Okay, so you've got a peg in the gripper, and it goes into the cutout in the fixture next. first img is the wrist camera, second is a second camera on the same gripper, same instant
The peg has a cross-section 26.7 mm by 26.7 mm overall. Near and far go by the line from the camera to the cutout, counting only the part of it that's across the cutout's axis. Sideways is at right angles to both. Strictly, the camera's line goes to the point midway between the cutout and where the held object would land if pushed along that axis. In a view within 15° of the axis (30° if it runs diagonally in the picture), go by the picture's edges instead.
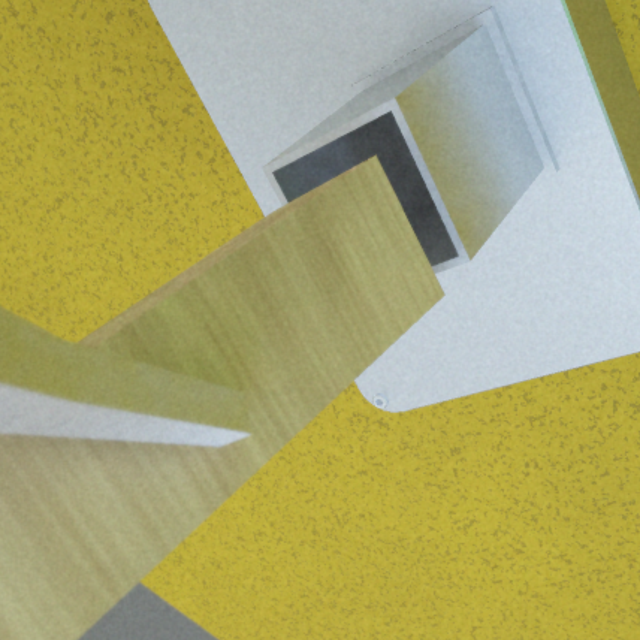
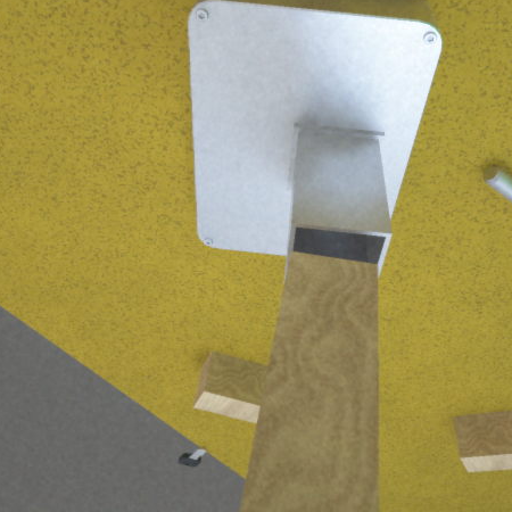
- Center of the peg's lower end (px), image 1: (355, 252)
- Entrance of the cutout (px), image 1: (363, 213)
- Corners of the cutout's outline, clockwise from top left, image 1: (271, 172), (391, 110), (459, 256), (339, 300)
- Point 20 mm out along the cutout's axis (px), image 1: (315, 260)
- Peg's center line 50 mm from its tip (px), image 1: (186, 385)
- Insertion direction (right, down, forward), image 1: [0.48, -0.61, 0.63]
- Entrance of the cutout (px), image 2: (334, 260)
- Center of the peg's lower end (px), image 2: (330, 286)
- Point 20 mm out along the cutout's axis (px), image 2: (335, 318)
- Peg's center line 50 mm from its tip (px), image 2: (312, 467)
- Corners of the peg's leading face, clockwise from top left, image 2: (290, 251), (378, 264), (367, 319), (287, 305)
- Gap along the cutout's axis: 6.6 mm
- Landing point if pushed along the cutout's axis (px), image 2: (330, 268)
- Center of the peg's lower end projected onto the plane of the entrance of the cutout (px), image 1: (370, 237)
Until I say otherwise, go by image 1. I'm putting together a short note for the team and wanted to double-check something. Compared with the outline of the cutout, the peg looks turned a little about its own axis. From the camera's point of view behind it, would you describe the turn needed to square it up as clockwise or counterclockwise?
Clockwise
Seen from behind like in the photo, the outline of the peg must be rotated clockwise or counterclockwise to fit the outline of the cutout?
clockwise
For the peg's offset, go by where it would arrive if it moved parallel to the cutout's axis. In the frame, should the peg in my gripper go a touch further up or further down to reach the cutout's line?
up
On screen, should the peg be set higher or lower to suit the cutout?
higher
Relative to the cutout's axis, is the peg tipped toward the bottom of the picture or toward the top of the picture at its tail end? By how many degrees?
Up, 5 deg
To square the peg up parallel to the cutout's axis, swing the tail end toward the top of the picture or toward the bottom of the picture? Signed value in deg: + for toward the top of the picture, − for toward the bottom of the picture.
-5
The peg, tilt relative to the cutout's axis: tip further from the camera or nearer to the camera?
Nearer
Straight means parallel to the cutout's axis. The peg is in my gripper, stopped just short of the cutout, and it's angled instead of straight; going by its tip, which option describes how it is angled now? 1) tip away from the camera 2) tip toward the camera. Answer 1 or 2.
2
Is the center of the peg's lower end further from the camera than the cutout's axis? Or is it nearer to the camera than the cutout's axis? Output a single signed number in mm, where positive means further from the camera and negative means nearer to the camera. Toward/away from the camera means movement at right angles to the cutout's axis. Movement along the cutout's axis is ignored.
2.3
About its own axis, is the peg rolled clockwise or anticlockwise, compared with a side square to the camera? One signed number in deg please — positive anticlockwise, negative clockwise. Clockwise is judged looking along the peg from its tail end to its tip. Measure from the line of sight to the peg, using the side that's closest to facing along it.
-11
